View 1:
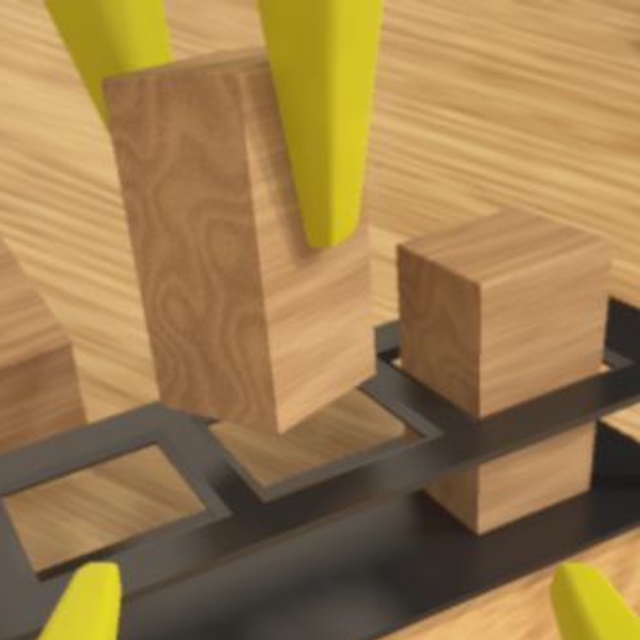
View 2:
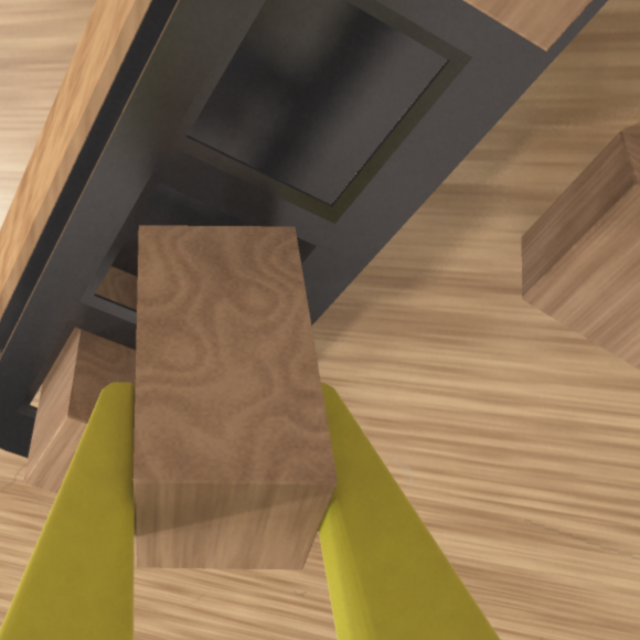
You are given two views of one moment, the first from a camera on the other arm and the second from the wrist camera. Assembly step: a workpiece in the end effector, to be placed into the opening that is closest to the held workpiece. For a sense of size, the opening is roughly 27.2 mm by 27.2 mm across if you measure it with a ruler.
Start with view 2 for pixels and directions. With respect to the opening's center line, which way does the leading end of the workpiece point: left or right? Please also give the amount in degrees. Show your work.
Leading end at [211, 281]
30 mm back along its center line: [220, 430]
If it were straight, that would be at [212, 419]
The difference has a component of 7.9 px right
At about 7.15 px/mm, that's 7.9 / 7.15 = 1.1 mm
Its rear end leans asin(1.1 / 30) = 2° that way, so its leading end points left
=> left, 2 degrees
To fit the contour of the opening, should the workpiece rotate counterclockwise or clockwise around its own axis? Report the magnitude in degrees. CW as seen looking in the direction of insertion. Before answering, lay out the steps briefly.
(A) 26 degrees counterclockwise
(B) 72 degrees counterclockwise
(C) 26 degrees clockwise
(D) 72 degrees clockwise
Across its leading end, its midline runs from [139, 280] to [283, 282]
Matched to the opening, that would run from [146, 257] to [271, 303]
So it's rolled about 26° counterclockwise
=> C
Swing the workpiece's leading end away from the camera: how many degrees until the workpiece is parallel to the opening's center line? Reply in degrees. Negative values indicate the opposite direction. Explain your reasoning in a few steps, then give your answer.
If it were straight, the workpiece would be seen about 39° from end-on
It's seen about 44° from end-on
Its rear end leans 44 - 39 = 5° farther from the camera, so its leading end points closer to the camera
=> +5
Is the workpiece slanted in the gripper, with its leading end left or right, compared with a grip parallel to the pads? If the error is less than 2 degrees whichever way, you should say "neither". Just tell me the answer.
neither
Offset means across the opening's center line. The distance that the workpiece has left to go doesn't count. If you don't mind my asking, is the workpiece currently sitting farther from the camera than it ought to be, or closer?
closer
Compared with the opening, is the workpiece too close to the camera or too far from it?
Too close
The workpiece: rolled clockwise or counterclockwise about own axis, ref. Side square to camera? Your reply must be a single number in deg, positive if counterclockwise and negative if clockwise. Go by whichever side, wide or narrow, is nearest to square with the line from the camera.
-7
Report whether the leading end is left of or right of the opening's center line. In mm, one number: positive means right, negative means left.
+3.2
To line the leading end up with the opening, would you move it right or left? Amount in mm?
left, 3.2 mm
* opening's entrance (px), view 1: [310, 425]
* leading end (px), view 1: [268, 391]
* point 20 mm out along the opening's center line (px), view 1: [296, 309]
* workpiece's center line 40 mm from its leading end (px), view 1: [235, 107]
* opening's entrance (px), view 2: [192, 275]
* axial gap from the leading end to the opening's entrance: 8.5 mm
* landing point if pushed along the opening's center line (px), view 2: [210, 249]
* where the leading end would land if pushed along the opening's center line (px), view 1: [275, 438]
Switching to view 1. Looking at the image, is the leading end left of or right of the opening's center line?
left
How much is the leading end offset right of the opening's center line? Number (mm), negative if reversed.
-5.9
